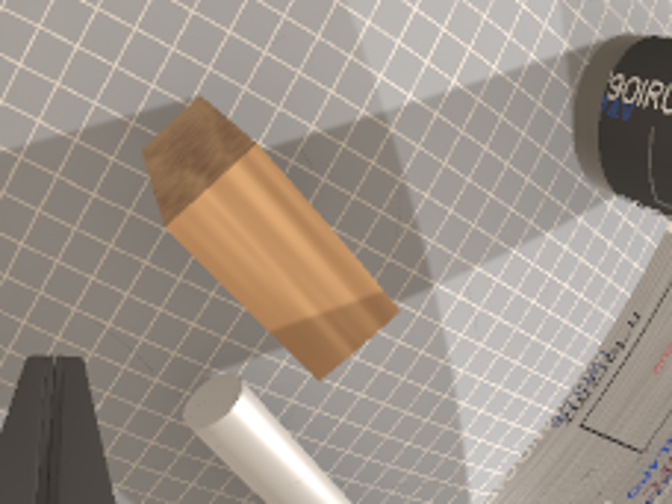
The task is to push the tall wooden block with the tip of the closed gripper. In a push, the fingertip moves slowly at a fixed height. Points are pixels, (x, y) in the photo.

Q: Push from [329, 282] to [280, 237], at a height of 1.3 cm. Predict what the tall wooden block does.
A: It slides along with almost no turn.
